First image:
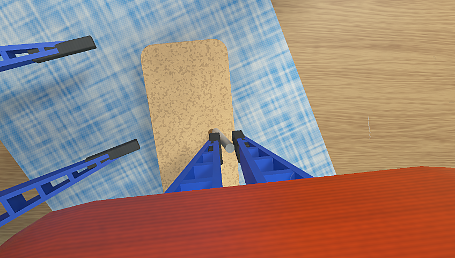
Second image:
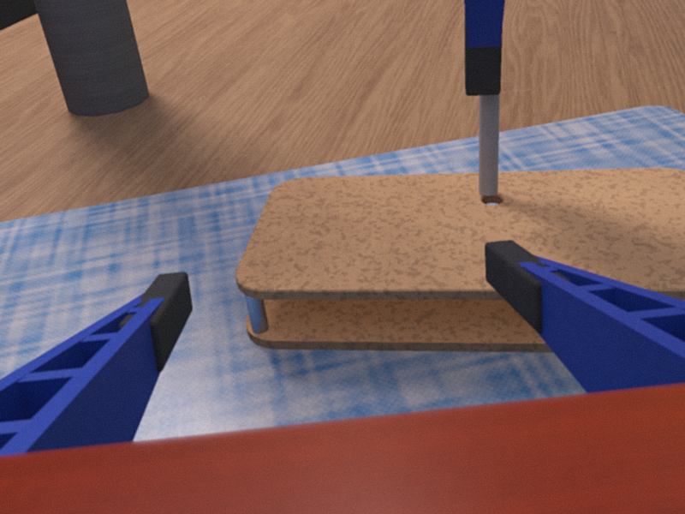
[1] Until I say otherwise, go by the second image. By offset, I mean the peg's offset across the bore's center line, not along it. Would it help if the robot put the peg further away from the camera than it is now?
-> No
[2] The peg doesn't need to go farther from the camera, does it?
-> No, it doesn't.
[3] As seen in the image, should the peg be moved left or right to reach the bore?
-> Right
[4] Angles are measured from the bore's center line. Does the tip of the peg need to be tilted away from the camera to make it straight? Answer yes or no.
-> yes
